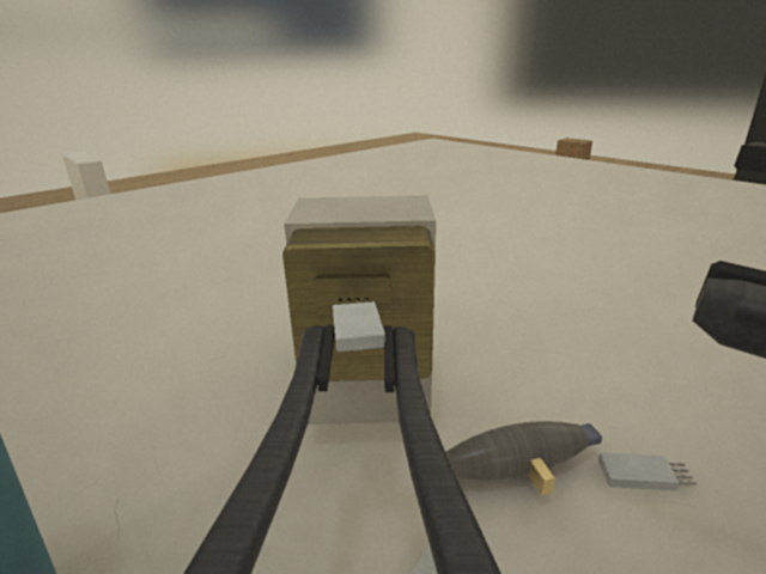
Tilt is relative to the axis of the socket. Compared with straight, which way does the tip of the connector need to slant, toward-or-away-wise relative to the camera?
Toward the camera

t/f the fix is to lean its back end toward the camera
false

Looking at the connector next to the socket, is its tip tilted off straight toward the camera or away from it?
Its tip is tilted off away from the camera.

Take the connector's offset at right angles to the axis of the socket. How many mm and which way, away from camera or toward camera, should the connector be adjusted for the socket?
1 mm away from the camera.

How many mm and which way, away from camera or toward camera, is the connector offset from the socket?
1 mm toward the camera.

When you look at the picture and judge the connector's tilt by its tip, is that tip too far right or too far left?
The tip is too far left.
